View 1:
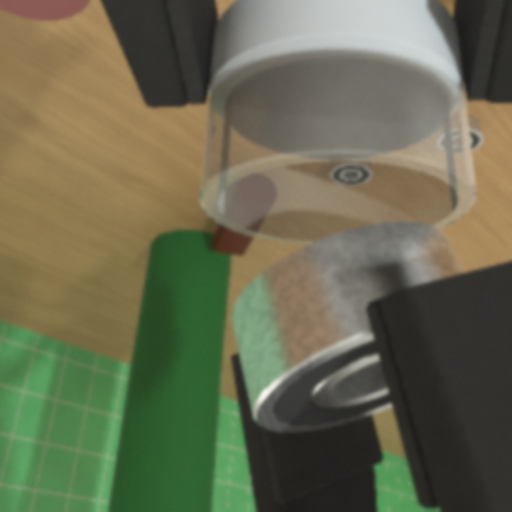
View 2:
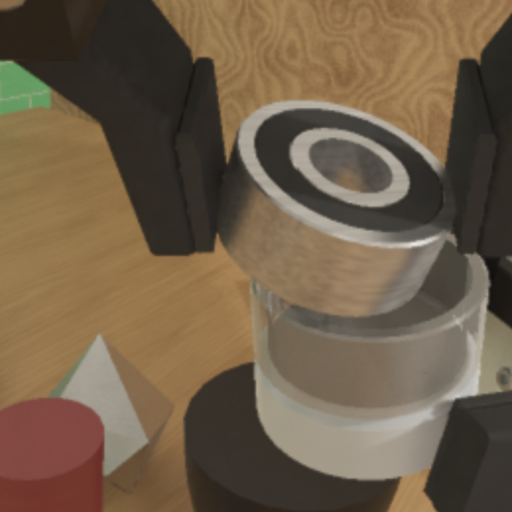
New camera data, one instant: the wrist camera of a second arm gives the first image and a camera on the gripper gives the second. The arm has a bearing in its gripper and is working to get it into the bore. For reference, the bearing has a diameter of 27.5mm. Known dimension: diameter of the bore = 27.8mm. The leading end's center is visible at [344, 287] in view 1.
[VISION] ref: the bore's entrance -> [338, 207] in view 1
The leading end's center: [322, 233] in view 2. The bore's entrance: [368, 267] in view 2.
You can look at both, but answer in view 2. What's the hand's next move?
Swing the bearing's tail end 18° to the left and 10° further from the camera, pivoting on its leading end. Move the bearing 6 mm to the right and 4 mm further from the camera. Then guide it straight in.
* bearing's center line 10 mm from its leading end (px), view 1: [373, 369]
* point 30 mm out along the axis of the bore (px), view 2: [374, 46]
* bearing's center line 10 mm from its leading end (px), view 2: [348, 170]
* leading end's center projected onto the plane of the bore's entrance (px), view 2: [323, 283]
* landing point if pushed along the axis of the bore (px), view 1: [343, 226]
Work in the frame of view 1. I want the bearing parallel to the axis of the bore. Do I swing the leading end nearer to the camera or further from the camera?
nearer
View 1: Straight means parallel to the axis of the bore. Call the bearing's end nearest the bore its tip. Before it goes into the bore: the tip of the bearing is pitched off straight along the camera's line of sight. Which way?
Away from the lens
